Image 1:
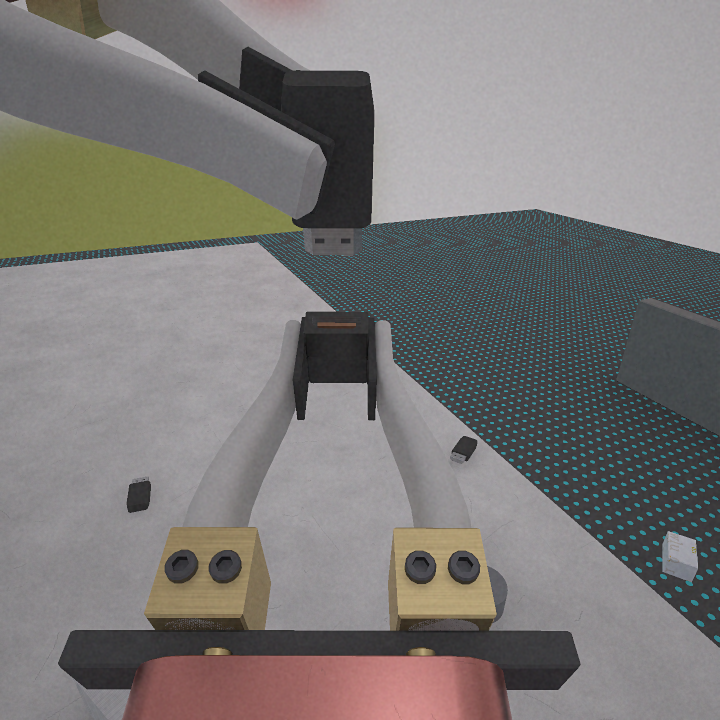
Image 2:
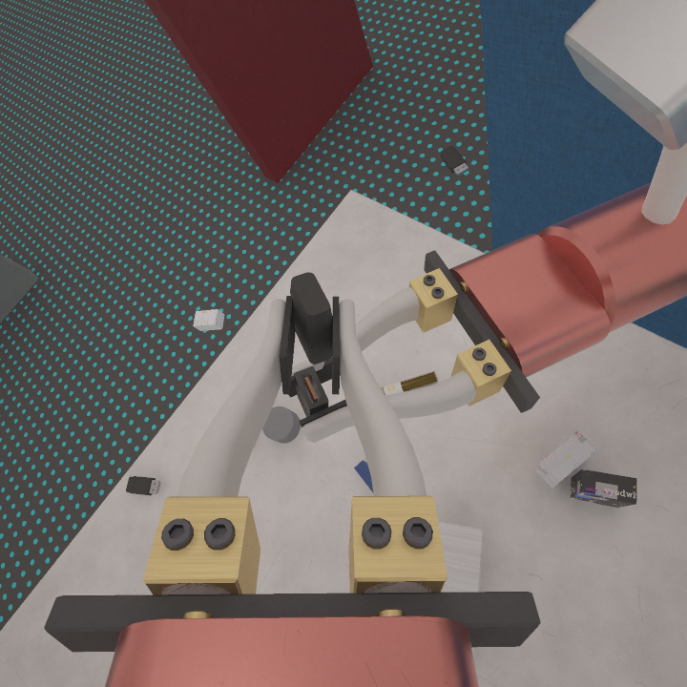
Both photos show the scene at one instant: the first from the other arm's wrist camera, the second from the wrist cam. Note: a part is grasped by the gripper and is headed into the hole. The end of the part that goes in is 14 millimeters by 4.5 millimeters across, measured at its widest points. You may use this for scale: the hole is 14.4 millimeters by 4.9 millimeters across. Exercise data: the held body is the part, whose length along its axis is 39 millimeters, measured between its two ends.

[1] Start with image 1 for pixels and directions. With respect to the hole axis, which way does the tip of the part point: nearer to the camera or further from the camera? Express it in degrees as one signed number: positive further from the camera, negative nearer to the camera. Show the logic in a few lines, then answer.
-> If it were straight, the part would be seen about 54° from end-on
It's seen about 54° from end-on
Its rear end leans 54 - 54 = 0°
Answer: 0

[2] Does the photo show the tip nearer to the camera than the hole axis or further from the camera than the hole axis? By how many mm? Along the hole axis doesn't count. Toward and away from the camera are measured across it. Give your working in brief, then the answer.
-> Image 1: tip at (333,250), hole at (336,322)
Image 2: tip at (314,354), hole at (311,387)
Let g be the gap along the axis, d the offset away from image 1's camera, and s the offset to the right in image 1
s ≈ 0.0 mm
In image 1 it looks 17.8 mm out along the axis: 0.72 g + 0.7 d = 17.8
In image 2 it looks 2.1 mm across the axis (right is positive): -0.93 d - 0.37 s = 2.1
Solving: g = 26.9 mm, d = -2.3 mm
Answer: 2.3 mm nearer

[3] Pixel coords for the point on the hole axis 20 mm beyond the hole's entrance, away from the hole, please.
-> (334,267)

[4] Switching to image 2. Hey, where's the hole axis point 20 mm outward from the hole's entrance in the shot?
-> (309,365)

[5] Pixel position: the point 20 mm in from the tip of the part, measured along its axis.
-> (312,326)

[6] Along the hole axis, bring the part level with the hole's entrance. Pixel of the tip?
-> (315,385)

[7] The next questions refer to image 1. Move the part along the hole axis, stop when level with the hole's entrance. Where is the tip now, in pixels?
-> (336,327)

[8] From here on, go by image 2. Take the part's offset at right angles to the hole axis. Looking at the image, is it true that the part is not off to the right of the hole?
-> No

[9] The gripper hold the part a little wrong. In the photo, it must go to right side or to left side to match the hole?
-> Left side
